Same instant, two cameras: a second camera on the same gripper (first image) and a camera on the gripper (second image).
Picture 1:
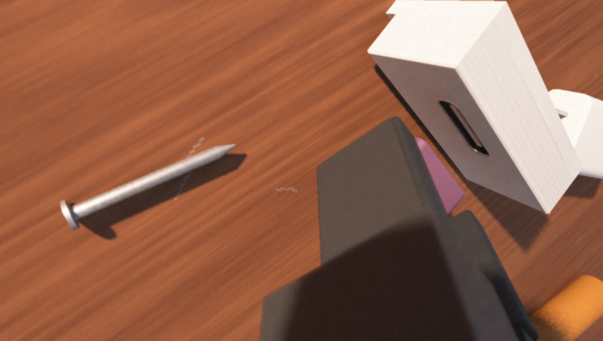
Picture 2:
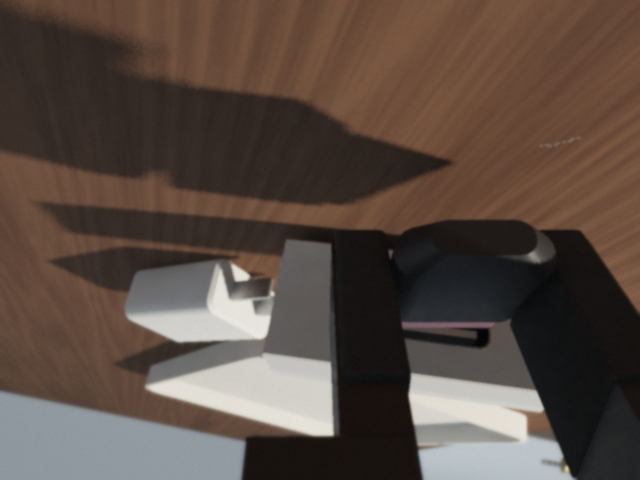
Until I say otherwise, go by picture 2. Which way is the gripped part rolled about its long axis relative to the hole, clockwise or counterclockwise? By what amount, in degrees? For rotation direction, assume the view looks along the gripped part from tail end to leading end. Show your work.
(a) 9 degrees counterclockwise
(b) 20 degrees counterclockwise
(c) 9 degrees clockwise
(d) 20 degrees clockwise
Across its leading end, its midline runs from [384, 315] to [494, 315]
Matched to the hole, that would run from [385, 306] to [495, 323]
So it's rolled about 9° counterclockwise
Answer: a
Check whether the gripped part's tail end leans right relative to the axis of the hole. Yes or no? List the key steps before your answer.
Leading end at [439, 315]
30 mm back along its center line: [473, 256]
If it were straight, that would be at [456, 255]
The difference has a component of 17.0 px right
At about 6.13 px/mm, that's 17.0 / 6.13 = 2.8 mm
Its tail end leans asin(2.8 / 30) = 5° that way, so its leading end points left
Answer: yes
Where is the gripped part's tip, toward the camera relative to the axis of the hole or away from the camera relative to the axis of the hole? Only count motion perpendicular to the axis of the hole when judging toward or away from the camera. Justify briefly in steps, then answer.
Picture 2: leading end at [439, 315], hole at [435, 328]
Picture 1: leading end at [440, 166], hole at [464, 129]
Let g be the gap along the axis, d the offset away from picture 2's camera, and s the offset to the right in picture 2
s ≈ 0.0 mm
In picture 2 it looks 3.0 mm out along the axis: 0.33 g + 0.94 d = 3.0
In picture 1 it looks 11.4 mm out along the axis: 0.94 g + 0.17 d - 0.29 s = 11.4
Solving: g = 12.3 mm, d = -1.1 mm
Answer: toward
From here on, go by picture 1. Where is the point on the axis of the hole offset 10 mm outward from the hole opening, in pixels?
[442, 158]
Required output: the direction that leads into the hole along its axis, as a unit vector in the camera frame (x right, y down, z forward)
[0.62, -0.79, 0.06]
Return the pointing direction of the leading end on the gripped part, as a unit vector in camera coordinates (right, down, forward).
[0.68, -0.73, 0.11]
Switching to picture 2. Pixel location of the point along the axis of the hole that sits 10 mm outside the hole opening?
[439, 314]
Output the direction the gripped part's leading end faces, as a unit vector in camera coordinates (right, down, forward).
[0.00, 0.44, 0.90]
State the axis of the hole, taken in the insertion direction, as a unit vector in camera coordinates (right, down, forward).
[0.10, 0.45, 0.89]
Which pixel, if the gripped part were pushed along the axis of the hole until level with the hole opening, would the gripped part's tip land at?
[434, 333]
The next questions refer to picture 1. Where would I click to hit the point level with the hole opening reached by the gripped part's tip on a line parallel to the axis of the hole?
[467, 130]
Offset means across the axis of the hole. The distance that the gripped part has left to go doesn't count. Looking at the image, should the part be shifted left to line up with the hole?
Yes
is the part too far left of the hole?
no
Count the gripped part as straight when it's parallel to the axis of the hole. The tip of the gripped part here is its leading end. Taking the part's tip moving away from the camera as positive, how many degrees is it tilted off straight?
4°
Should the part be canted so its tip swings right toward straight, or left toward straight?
Left
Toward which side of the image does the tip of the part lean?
Right
